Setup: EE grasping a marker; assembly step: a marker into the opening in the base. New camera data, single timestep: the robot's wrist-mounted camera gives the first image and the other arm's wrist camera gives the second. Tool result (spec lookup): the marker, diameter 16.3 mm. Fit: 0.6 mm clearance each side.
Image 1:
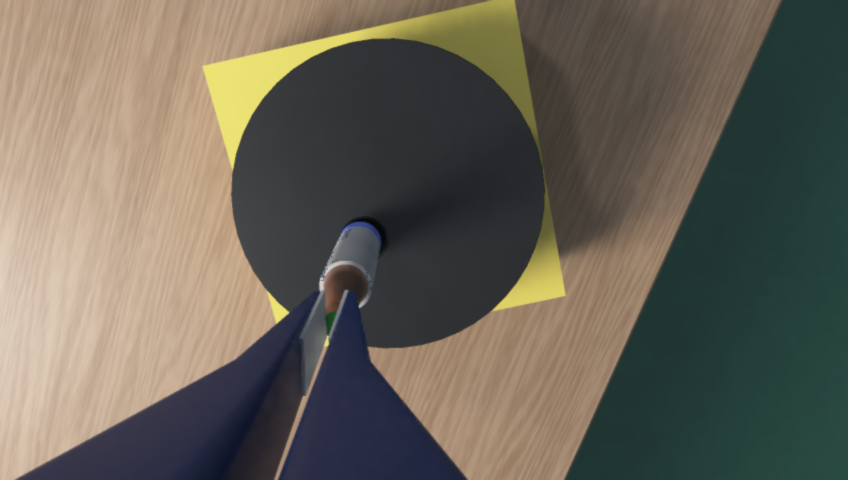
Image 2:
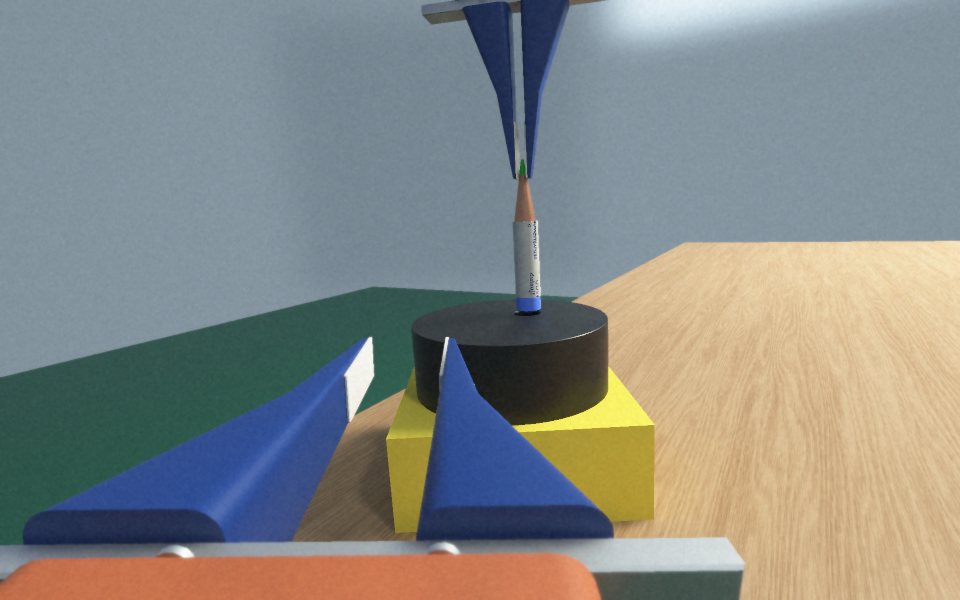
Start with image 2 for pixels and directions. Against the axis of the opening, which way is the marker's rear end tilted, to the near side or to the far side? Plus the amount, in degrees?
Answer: Far side, 1 degree
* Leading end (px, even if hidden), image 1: (360,241)
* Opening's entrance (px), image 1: (364,239)
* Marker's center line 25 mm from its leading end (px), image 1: (355,257)
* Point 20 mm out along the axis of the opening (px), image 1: (360,251)
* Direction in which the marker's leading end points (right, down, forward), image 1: [-0.02, -0.24, 0.97]
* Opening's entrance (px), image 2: (526,312)
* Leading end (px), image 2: (528,310)
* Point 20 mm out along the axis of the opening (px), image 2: (525,283)
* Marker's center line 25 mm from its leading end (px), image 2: (527,272)
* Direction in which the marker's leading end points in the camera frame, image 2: [0.06, 0.98, 0.18]
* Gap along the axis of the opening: 1.7 mm
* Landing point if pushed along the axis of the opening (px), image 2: (528,312)
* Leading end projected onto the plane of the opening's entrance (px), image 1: (360,240)
